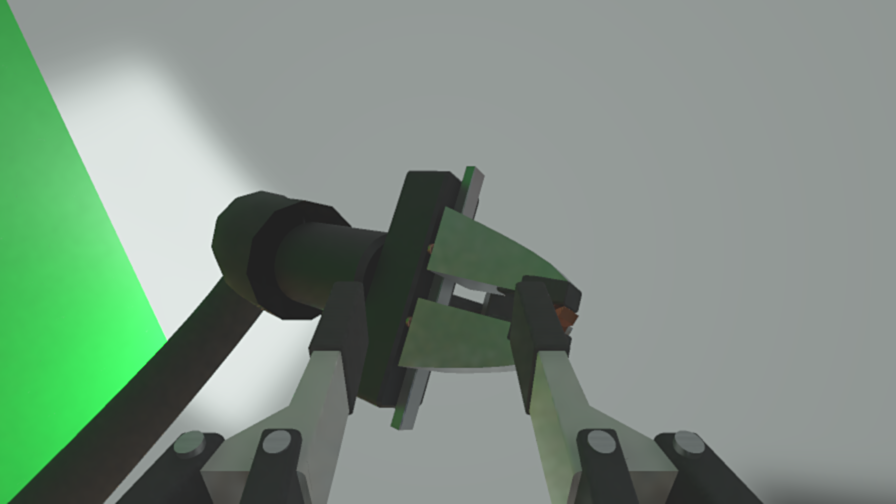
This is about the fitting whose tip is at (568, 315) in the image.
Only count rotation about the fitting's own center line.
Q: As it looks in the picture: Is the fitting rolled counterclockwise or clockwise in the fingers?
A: Clockwise

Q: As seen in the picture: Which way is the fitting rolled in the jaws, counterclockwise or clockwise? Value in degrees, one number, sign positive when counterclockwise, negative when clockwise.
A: -18

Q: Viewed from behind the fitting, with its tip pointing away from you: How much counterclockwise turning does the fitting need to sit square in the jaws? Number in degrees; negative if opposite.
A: -18

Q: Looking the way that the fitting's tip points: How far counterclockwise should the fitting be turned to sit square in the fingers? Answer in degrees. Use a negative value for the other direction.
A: -18
